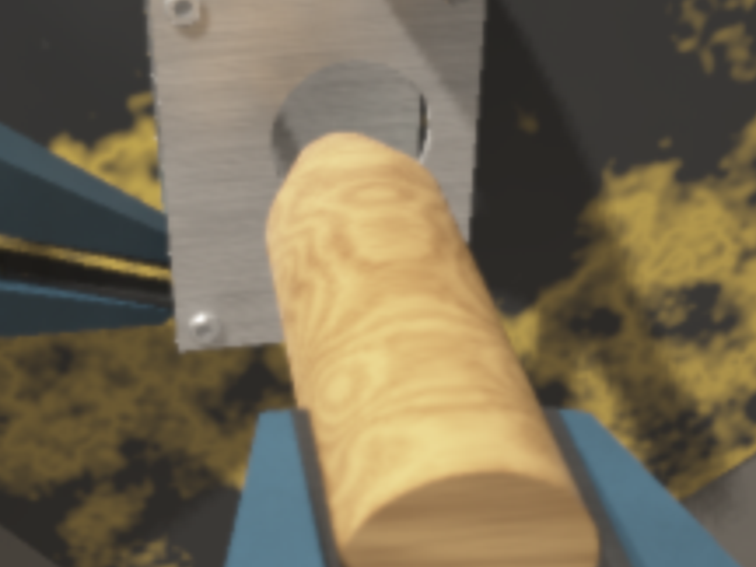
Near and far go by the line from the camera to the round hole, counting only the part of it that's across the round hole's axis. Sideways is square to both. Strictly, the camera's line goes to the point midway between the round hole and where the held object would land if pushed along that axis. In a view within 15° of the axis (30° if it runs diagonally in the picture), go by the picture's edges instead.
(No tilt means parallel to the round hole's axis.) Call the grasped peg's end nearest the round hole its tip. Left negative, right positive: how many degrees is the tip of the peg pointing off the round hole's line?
2°
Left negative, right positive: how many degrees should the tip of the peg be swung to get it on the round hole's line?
-2°
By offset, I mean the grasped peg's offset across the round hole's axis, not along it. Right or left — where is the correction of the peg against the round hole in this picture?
Right
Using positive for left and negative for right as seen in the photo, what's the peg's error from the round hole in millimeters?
+5 mm
